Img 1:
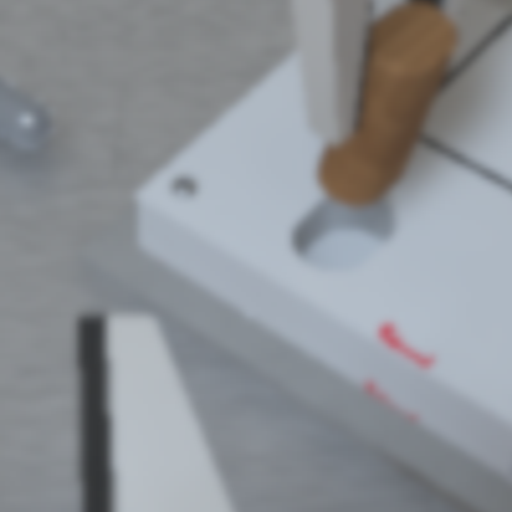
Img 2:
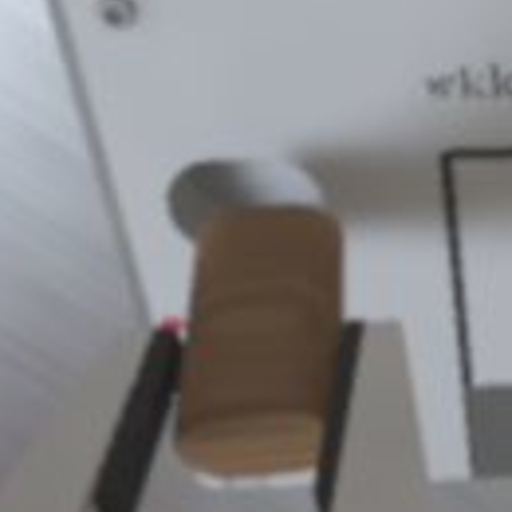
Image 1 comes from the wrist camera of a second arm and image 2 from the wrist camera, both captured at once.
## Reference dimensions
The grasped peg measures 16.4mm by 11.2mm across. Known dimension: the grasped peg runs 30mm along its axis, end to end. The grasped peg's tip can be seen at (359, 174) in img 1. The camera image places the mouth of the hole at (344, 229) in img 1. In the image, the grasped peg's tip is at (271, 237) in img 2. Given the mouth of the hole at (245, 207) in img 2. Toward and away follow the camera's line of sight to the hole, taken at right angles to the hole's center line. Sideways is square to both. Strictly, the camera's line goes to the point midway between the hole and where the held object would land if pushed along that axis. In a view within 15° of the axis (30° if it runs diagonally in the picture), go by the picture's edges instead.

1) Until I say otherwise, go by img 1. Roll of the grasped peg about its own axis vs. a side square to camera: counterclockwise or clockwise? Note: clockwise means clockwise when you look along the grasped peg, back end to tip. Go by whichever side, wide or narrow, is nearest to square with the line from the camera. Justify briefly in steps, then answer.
Across its tip, its midline runs from (335, 157) to (383, 191)
Square to the camera, that would run from (330, 164) to (388, 184)
So it's rolled about 21° clockwise
Answer: Clockwise
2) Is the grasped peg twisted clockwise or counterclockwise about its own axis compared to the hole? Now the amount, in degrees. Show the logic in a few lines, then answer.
Across its tip, its midline runs from (335, 157) to (383, 191)
Matched to the hole, that would run from (335, 157) to (383, 191)
So it's rolled about 0°
Answer: 0°
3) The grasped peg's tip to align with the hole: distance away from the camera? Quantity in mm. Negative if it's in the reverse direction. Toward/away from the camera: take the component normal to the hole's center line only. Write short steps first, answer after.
Img 1: tip at (359, 174), hole at (344, 229)
Img 2: tip at (271, 237), hole at (245, 207)
Let g be the gap along the axis, d the offset away from img 1's camera, and s the offset to the right in img 1
s ≈ 1.5 mm
In img 1 it looks 8.9 mm out along the axis: 0.66 g + 0.75 d = 8.9
In img 2 it looks 2.4 mm out along the axis: 0.57 g - 0.69 d + 0.46 s = 2.4
Solving: g = 8.4 mm, d = 4.5 mm
Answer: -4.5
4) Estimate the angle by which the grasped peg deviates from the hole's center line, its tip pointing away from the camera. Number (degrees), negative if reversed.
0
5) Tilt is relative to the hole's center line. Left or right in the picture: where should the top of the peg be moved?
Left
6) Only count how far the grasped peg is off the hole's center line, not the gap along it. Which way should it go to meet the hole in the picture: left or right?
Left
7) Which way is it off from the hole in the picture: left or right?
Right
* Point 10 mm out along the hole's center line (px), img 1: (348, 187)
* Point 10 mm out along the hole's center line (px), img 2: (230, 255)
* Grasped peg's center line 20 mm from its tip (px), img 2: (263, 367)
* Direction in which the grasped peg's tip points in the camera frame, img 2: [-0.13, -0.71, 0.69]
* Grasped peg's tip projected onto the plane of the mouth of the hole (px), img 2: (282, 198)
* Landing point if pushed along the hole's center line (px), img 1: (355, 210)
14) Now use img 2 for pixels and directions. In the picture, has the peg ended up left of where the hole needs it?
No
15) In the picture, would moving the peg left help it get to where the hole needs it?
Yes
